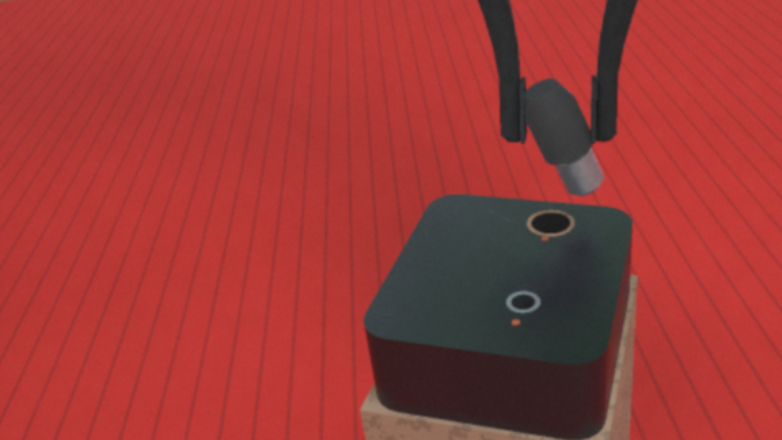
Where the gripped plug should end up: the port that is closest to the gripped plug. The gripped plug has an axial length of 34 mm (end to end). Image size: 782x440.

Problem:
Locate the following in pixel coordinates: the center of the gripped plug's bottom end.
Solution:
(587, 187)
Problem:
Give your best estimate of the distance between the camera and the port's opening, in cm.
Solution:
24.2 cm
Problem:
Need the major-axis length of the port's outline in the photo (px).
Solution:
40 px
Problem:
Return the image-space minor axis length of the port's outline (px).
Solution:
21 px
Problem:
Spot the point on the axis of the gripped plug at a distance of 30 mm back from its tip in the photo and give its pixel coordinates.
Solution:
(546, 101)
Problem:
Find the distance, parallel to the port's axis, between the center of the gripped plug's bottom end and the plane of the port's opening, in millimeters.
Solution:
9.5 mm
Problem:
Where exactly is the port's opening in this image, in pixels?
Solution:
(550, 222)
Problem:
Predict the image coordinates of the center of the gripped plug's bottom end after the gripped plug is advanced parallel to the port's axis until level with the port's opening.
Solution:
(587, 215)
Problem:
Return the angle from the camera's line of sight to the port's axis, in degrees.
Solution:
57°
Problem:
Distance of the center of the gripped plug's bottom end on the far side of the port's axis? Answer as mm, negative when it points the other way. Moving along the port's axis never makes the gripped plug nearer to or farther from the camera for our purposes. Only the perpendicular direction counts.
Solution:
4.0
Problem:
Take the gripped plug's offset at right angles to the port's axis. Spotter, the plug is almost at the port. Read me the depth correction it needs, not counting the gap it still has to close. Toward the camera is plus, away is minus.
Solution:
+4.0 mm
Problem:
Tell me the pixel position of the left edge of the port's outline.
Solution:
(531, 223)
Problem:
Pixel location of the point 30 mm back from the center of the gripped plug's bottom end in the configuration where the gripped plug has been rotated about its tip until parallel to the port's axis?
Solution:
(588, 91)
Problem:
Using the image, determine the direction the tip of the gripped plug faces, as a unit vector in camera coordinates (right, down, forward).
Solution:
[0.45, 0.76, 0.48]
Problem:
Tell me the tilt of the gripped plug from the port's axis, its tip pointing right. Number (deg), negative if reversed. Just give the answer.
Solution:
22
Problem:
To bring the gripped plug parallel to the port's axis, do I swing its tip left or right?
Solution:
Left
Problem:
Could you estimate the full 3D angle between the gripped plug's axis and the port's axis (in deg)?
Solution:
22°
